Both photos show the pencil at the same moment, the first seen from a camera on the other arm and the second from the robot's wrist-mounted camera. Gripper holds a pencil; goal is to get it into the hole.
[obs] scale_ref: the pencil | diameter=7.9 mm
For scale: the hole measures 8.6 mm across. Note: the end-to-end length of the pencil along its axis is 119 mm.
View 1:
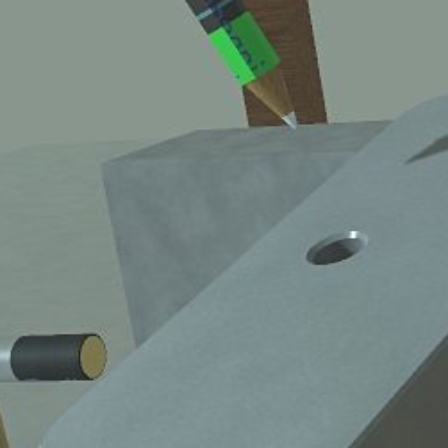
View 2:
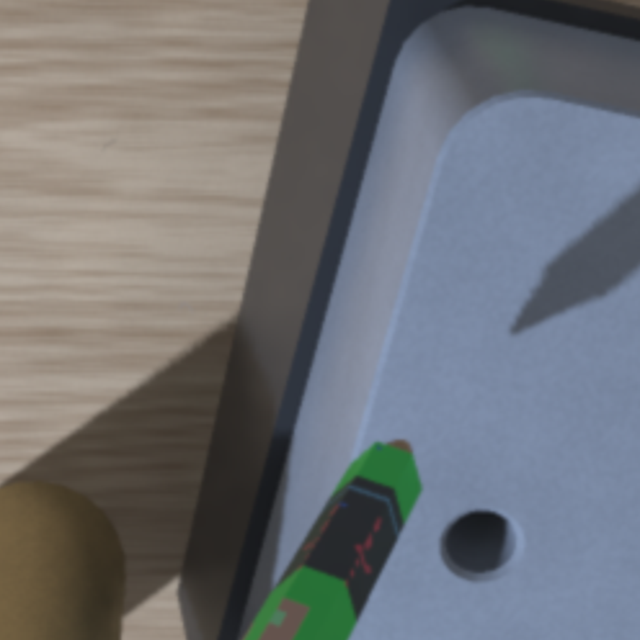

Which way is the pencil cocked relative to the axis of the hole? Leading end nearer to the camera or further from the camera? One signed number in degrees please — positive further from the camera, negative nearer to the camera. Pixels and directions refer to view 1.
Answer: -13
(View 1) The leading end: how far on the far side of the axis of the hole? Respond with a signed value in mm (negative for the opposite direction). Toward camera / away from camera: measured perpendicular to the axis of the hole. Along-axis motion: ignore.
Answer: 23
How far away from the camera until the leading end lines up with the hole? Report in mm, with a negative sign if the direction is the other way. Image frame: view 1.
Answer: -23
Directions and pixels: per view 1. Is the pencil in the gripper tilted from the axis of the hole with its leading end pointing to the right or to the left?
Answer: right
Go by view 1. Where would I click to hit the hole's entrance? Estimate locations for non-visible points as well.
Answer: [337, 247]
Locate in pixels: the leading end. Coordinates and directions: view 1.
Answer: [296, 127]
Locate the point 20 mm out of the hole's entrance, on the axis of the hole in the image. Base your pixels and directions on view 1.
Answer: [295, 136]
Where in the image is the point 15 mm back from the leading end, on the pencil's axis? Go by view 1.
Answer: [246, 51]
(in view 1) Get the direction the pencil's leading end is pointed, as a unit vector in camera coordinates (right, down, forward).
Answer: [0.50, 0.83, 0.23]
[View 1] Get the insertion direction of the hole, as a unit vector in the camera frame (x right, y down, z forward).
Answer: [0.25, 0.87, 0.42]
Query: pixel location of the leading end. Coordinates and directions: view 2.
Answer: [405, 441]
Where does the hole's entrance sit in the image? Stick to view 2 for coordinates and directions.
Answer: [482, 545]
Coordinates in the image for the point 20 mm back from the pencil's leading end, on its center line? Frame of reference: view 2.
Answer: [368, 509]
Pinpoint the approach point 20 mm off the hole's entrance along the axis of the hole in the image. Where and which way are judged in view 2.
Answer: [510, 635]
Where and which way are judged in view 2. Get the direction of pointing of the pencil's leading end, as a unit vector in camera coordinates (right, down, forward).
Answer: [0.33, -0.22, 0.92]
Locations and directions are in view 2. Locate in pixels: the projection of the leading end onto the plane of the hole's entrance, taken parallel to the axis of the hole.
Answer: [393, 392]
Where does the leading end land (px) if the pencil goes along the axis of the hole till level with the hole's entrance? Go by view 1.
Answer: [320, 193]
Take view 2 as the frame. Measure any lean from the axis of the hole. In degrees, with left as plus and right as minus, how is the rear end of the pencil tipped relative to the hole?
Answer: +15°
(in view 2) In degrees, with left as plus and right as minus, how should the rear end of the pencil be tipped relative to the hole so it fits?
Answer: -15°
